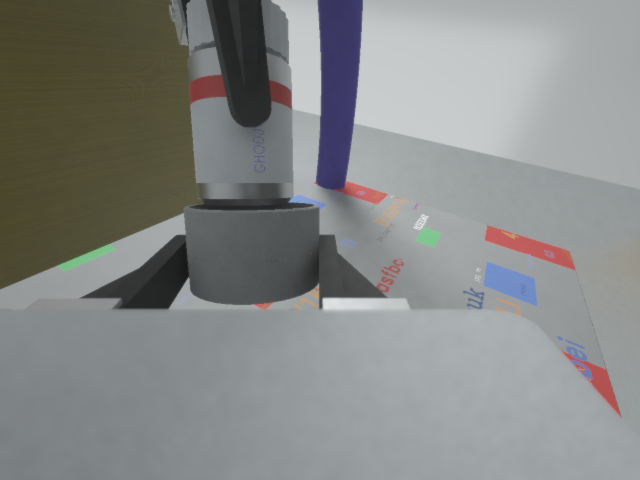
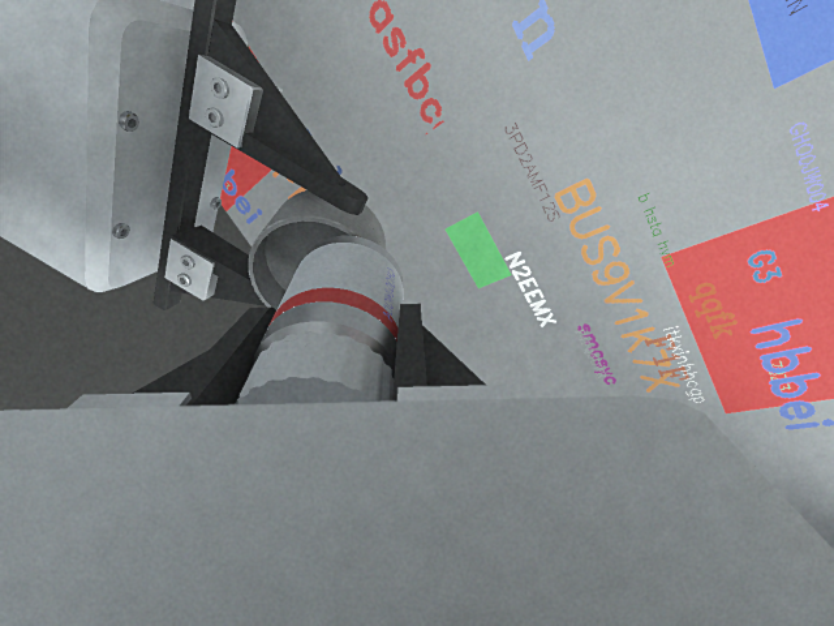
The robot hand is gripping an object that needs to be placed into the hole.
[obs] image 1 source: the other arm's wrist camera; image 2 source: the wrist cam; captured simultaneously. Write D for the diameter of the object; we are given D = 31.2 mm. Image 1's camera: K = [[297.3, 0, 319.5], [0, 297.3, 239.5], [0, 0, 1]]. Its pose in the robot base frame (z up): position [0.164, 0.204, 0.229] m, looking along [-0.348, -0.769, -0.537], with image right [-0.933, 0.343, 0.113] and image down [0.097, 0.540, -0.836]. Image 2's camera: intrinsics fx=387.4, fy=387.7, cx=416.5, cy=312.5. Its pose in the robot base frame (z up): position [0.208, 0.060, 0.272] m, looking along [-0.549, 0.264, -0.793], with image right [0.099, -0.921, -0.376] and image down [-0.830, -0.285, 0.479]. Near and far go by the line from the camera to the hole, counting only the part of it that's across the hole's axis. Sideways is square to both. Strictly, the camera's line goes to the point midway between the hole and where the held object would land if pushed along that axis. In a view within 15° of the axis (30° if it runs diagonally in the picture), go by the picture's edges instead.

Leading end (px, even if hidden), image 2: (351, 280)
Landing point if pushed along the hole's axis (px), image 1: (247, 203)
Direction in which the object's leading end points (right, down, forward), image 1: [0.00, 0.98, 0.18]
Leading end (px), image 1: (247, 202)
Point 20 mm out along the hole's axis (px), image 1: (251, 136)
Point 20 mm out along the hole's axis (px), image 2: (300, 318)
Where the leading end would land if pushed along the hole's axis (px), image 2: (351, 280)
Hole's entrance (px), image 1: (254, 205)
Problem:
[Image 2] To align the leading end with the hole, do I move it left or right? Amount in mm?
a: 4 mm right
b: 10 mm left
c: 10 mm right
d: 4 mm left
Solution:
b
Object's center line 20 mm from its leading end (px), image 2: (342, 320)
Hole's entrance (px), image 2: (315, 279)
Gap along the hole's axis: 0 mm
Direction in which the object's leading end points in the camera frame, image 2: [-0.01, -0.58, 0.81]
